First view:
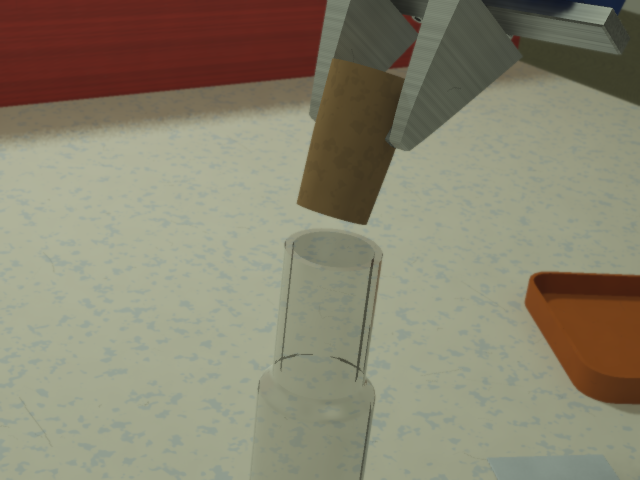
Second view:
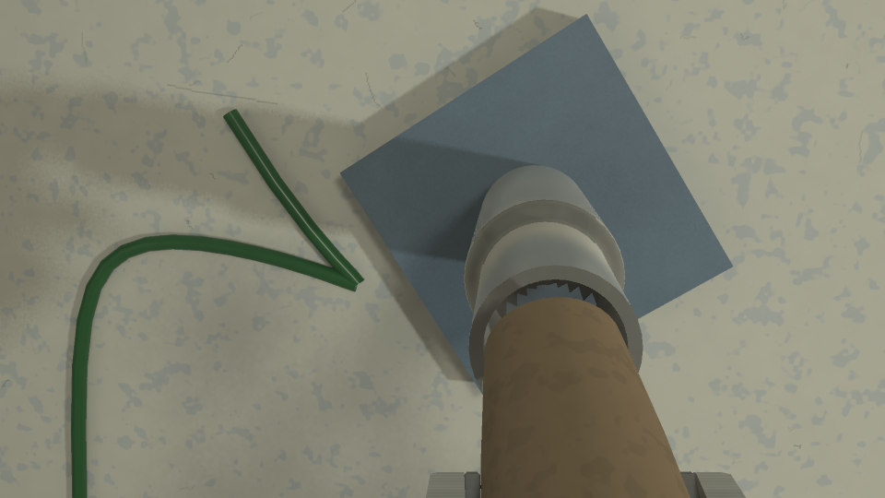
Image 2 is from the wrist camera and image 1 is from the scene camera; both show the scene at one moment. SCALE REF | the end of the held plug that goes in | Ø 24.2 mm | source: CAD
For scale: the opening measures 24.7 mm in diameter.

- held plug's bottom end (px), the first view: [331, 214]
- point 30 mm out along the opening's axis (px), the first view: [345, 154]
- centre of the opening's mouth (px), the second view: [554, 349]
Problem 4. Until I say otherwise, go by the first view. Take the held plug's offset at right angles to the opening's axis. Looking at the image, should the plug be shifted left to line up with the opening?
No
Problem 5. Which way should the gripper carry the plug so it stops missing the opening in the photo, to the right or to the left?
It should carry it to the right.
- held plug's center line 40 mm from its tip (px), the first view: [372, 80]
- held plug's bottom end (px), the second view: [553, 353]
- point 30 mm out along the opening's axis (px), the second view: [566, 424]
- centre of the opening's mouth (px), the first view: [333, 248]
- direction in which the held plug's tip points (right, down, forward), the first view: [-0.29, 0.95, 0.11]
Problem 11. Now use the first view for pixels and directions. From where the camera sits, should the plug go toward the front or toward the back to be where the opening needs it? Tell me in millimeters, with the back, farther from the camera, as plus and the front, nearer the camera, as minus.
+3.4 mm
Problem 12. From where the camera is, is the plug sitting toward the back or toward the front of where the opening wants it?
front
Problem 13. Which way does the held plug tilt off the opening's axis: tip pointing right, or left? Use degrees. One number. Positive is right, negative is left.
-10
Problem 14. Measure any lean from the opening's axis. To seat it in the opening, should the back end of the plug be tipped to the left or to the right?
left
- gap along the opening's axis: 12.6 mm
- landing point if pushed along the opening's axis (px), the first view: [327, 253]
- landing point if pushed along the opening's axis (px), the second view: [549, 328]
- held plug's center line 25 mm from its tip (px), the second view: [578, 482]
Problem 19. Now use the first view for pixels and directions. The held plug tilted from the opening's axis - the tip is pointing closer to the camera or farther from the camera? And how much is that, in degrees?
closer, 19°
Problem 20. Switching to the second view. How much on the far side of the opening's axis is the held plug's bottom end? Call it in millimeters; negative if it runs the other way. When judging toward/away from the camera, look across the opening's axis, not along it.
-3.8
